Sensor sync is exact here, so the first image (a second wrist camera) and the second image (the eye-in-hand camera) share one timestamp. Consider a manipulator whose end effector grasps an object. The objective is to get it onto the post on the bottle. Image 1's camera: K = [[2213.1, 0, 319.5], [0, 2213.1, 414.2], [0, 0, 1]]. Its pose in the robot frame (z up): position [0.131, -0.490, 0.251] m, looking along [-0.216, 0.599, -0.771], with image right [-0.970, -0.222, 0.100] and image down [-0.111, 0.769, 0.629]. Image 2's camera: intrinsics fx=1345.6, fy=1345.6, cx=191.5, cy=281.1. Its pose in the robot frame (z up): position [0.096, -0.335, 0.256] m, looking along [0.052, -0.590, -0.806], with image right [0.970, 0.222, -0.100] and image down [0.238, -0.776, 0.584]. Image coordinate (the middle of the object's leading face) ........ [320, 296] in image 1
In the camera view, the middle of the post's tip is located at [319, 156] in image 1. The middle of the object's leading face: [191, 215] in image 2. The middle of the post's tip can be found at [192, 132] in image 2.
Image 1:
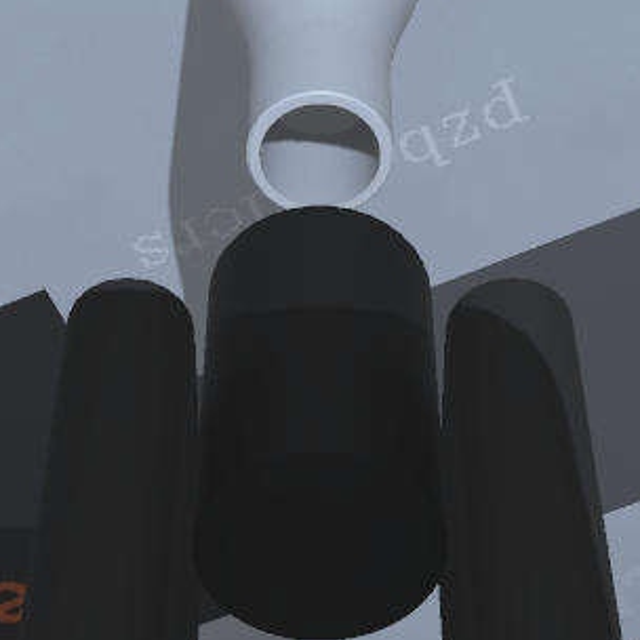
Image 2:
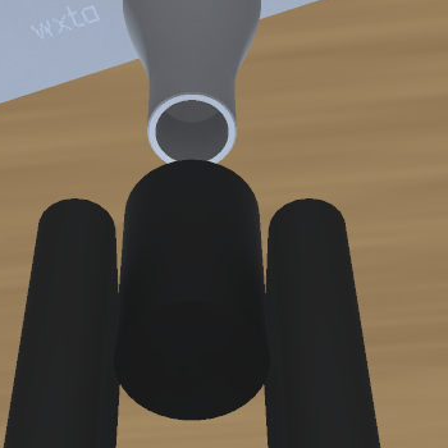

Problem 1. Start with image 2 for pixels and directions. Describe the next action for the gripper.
It's lined up and straight, so guide it straight on.
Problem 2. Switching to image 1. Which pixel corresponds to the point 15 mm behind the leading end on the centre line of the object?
[320, 447]
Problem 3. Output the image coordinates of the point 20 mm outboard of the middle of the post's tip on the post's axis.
[319, 328]
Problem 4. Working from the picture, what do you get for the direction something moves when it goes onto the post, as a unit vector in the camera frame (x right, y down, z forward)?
[0.00, -0.62, 0.78]
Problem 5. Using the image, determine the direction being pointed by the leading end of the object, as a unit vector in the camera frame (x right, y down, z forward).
[0.00, -0.62, 0.78]
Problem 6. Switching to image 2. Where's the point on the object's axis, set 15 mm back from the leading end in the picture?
[191, 303]
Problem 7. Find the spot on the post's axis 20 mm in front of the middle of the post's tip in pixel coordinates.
[192, 231]
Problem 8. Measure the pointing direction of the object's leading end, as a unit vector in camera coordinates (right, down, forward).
[0.00, -0.59, 0.80]
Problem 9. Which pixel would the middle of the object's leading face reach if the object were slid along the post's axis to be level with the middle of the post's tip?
[191, 133]
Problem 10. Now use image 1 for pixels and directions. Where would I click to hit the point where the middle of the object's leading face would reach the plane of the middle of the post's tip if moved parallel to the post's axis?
[320, 154]
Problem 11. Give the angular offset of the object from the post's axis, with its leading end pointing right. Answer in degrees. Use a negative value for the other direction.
0
